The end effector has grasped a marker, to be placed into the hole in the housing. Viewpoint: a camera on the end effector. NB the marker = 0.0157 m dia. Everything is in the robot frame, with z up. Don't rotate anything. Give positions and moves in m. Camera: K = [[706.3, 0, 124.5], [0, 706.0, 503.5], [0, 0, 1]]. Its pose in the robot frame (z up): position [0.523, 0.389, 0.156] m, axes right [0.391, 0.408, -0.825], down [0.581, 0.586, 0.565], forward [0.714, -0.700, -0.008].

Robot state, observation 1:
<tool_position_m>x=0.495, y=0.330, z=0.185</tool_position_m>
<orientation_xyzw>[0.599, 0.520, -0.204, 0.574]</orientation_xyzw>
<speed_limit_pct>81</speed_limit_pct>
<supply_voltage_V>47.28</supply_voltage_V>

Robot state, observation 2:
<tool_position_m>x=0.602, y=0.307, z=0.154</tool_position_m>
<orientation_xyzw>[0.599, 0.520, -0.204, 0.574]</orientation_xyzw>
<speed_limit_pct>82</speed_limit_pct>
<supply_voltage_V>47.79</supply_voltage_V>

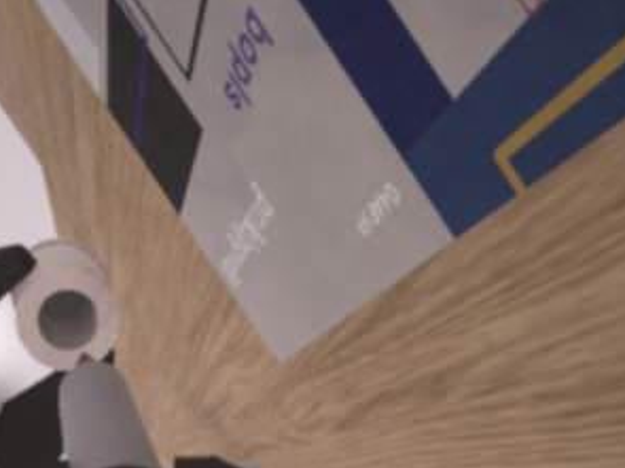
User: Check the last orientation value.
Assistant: [0.599, 0.520, -0.204, 0.574]

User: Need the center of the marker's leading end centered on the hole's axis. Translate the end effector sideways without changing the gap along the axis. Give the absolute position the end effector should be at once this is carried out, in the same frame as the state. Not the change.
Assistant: x=0.594, y=0.305, z=0.153
